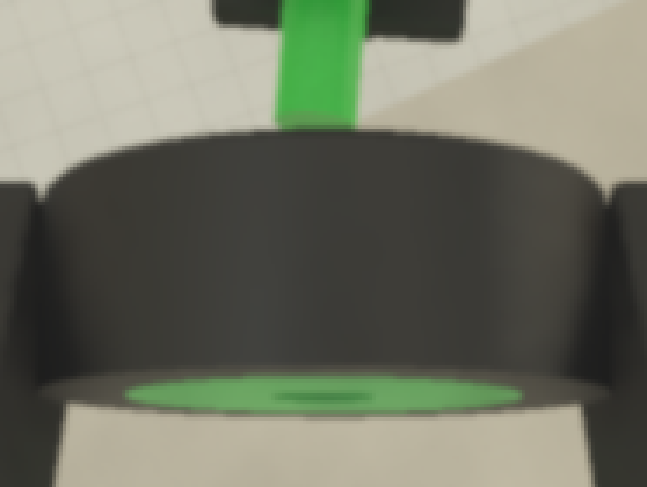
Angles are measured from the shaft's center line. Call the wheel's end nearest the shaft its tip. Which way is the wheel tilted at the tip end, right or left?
Left

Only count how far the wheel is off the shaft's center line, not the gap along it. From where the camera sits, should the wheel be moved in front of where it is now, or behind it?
behind

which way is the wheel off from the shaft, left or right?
right
